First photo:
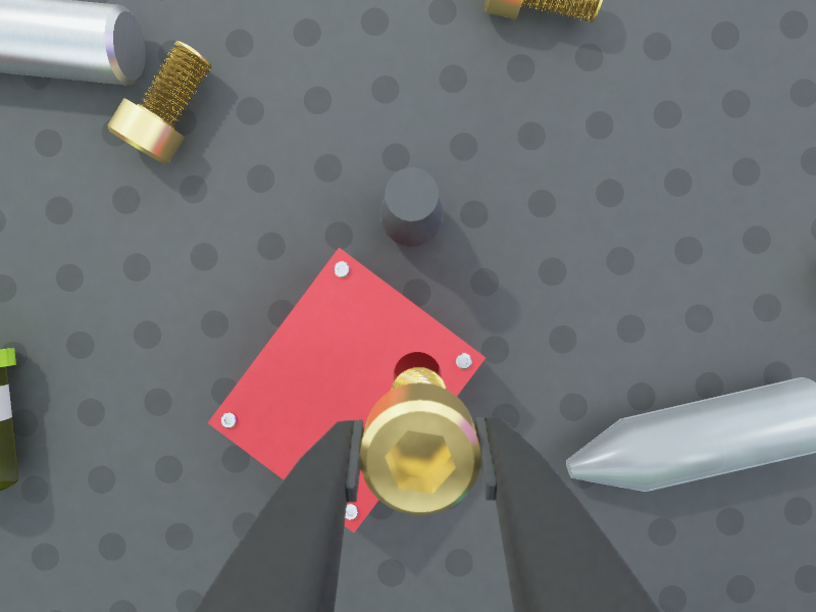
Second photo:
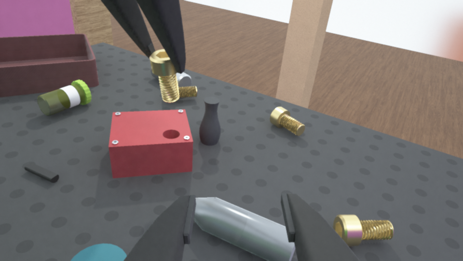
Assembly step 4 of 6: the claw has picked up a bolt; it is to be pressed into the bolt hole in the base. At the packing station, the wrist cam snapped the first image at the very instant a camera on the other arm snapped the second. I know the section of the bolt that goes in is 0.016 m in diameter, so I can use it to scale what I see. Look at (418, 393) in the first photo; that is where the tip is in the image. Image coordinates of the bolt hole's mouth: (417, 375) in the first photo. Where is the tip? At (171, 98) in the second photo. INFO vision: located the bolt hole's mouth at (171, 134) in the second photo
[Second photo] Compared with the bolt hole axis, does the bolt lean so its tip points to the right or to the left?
Right

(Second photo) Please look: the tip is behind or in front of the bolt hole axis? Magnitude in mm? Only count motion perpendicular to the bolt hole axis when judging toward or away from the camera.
0.1 mm behind

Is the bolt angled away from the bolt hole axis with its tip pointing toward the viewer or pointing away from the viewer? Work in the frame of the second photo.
Away

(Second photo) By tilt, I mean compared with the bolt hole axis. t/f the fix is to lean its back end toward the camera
false
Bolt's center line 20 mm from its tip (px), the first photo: (419, 419)
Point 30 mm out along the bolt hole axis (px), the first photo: (418, 389)
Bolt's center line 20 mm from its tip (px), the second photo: (168, 79)
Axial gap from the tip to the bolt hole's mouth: 39.5 mm
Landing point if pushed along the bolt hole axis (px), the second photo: (171, 134)
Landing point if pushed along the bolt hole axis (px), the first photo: (417, 375)

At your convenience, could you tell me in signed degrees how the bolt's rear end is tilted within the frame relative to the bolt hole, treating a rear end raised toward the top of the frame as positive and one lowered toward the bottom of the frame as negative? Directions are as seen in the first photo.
-9°

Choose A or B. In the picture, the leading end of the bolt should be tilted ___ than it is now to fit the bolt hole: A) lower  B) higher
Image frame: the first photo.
A
